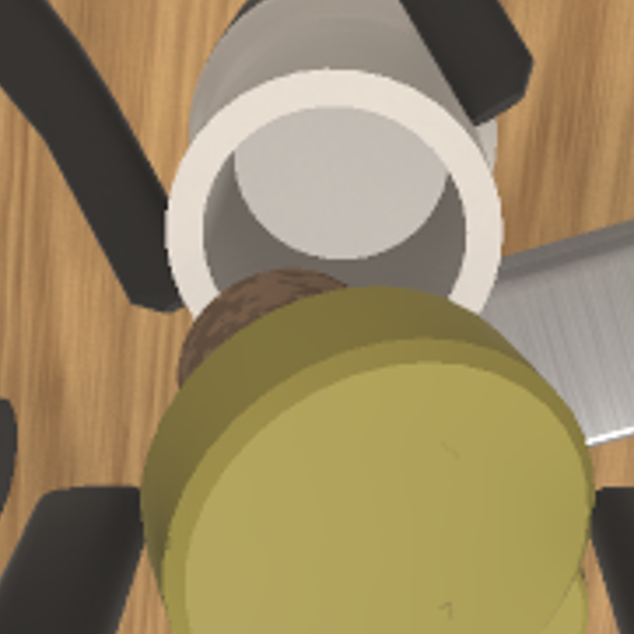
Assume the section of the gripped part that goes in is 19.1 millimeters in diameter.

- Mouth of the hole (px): (334, 236)
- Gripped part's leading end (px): (280, 365)
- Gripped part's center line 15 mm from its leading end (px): (340, 464)
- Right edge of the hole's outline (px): (464, 253)
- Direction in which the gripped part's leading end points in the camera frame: [-0.32, -0.38, 0.87]
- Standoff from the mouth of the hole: 3.7 mm
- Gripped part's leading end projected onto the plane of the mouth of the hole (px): (284, 346)
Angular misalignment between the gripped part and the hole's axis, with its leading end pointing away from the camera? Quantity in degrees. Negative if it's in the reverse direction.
-2
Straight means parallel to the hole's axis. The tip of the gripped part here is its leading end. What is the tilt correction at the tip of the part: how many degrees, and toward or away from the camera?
2° away from the camera
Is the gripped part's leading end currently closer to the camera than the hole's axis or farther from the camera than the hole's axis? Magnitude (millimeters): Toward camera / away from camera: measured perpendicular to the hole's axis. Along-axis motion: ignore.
9.3 mm farther
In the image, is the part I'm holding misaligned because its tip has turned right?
No
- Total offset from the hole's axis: 9.7 mm
